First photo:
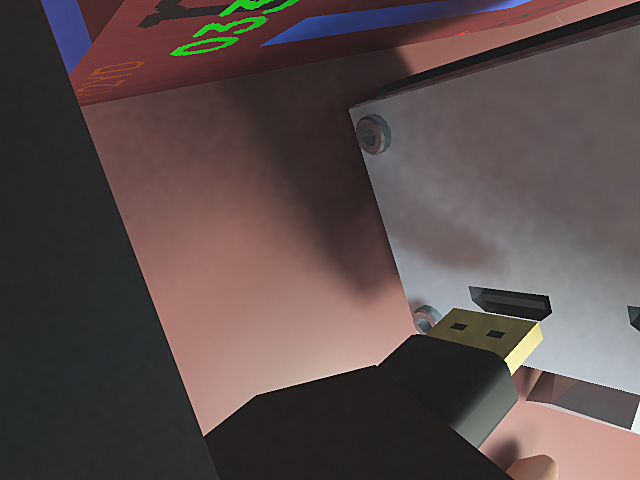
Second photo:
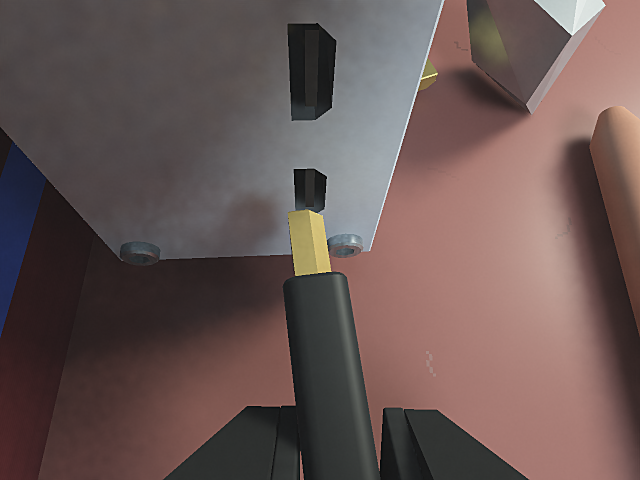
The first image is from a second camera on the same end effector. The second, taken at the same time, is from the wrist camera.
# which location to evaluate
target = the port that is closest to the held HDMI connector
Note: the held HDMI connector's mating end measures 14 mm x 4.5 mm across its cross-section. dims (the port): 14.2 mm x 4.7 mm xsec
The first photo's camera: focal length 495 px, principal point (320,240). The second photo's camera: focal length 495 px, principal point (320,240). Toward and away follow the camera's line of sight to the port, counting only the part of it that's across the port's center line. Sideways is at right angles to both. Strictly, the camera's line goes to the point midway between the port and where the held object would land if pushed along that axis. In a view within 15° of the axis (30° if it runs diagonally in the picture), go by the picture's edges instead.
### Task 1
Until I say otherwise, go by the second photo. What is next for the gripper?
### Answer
Tilt the held HDMI connector's back end 5 deg left, pivoting on its leading end. Move the held HDMI connector 0.9 mm right and 3.3 mm away from the camera. Then push it straight in.
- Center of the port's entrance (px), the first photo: (508,303)
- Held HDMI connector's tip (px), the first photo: (497,326)
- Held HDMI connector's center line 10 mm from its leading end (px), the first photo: (457,368)
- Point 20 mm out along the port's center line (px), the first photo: (429,372)
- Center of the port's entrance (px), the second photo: (310,194)
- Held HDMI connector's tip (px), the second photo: (305,231)
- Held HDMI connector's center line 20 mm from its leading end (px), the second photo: (325,378)
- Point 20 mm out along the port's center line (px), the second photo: (316,323)
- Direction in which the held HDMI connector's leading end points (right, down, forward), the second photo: [-0.13, -0.91, 0.40]
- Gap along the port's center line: 7.8 mm
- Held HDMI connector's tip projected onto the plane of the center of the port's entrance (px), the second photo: (303,183)
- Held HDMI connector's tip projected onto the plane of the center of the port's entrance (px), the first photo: (526,300)
